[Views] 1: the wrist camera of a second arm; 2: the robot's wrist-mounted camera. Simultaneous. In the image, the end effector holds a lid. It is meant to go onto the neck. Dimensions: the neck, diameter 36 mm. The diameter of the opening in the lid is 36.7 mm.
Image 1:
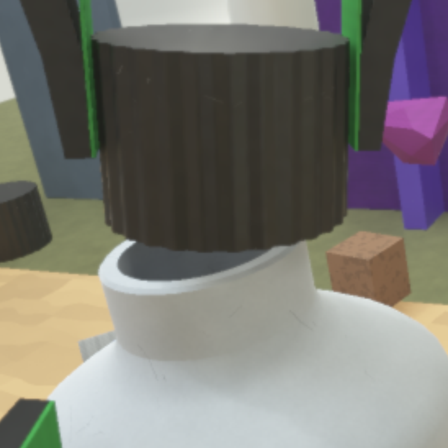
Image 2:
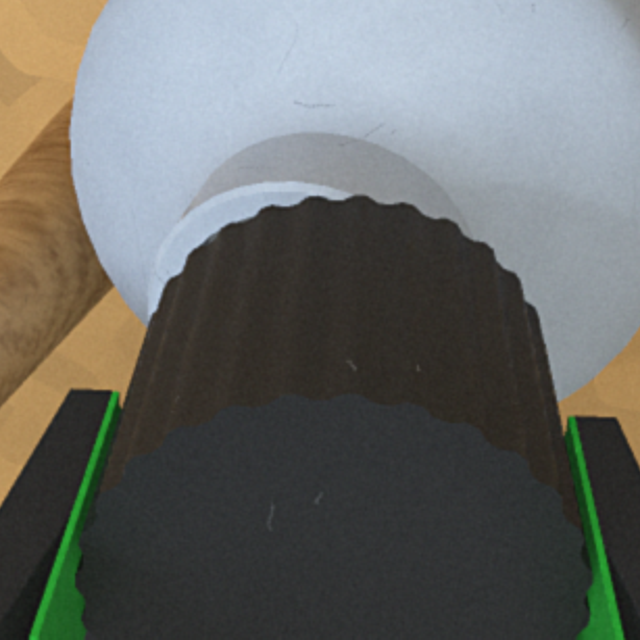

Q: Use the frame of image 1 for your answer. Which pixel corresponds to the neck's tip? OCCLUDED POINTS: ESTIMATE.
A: (202, 244)
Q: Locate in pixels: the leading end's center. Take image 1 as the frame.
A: (229, 211)
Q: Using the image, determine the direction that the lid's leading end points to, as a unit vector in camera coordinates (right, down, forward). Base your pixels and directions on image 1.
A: [-0.04, 0.95, 0.32]
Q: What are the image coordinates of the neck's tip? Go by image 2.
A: (303, 332)
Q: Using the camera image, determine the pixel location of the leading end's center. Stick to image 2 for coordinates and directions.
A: (345, 370)
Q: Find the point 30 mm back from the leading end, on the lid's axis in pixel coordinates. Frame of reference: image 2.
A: (333, 599)
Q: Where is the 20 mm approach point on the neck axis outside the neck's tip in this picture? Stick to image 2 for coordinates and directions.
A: (251, 455)
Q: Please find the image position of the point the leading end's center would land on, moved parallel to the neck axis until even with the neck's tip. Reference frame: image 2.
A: (355, 342)
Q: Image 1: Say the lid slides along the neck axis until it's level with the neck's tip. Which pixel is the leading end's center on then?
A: (234, 237)
